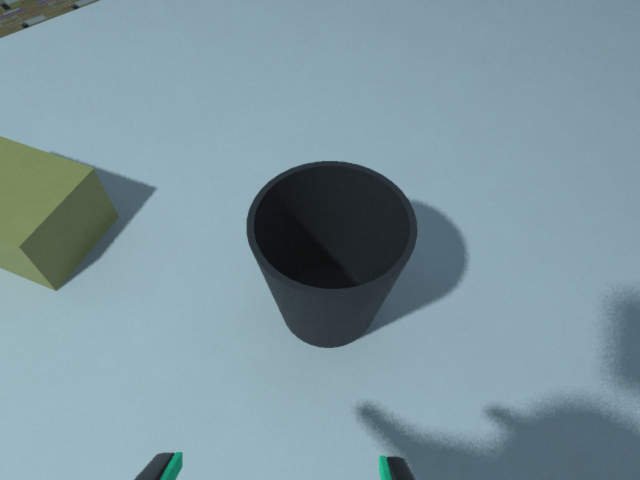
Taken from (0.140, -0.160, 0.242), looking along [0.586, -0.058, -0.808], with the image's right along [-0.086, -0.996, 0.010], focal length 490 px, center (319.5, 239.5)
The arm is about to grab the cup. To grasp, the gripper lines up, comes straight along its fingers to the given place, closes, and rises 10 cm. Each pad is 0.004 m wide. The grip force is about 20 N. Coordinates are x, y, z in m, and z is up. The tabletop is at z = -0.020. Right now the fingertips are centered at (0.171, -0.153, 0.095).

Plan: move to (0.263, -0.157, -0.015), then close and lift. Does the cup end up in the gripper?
No

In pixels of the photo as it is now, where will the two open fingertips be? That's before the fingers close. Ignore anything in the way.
(243, 329) and (339, 331)

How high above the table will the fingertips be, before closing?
0.005 m
